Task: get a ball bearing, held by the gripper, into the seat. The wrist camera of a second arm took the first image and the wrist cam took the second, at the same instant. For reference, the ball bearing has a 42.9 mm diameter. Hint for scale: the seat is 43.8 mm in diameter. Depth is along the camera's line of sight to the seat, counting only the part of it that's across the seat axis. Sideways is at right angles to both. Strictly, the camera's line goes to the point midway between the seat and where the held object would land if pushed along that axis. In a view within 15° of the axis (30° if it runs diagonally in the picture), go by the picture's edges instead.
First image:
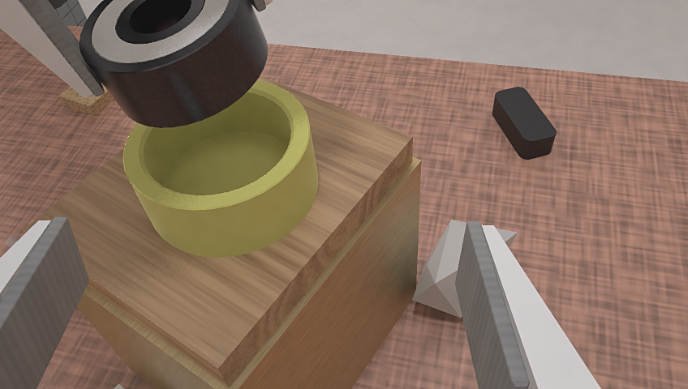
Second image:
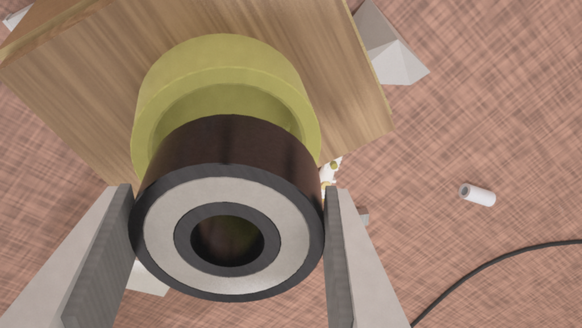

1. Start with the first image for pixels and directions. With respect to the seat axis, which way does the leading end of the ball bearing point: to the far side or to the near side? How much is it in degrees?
far side, 1 degree
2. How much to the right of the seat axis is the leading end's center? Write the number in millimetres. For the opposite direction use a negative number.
0
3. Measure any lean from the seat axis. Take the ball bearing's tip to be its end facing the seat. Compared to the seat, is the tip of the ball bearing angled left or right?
Right.
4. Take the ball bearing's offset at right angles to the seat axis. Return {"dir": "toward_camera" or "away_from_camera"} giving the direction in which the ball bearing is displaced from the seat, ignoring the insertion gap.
{"dir": "away_from_camera"}
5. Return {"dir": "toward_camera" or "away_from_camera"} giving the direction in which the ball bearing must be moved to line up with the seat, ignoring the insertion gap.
{"dir": "toward_camera"}
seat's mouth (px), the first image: (216, 136)
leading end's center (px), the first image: (192, 68)
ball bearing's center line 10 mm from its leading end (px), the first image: (175, 39)
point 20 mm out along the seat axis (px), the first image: (198, 82)
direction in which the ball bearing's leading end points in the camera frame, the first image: [0.22, 0.58, 0.79]
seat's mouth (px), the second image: (229, 153)
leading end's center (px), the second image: (234, 188)
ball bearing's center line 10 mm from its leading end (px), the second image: (231, 215)
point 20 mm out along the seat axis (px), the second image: (234, 198)
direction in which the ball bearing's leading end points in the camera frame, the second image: [-0.01, -0.60, 0.80]
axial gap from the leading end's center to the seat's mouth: 21 mm
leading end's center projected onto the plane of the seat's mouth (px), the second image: (229, 140)
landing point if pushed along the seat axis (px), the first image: (212, 126)
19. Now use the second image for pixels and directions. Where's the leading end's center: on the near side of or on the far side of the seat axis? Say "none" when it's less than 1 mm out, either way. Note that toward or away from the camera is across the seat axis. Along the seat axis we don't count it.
near side
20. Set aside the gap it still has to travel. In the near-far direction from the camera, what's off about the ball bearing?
It's too near the camera.
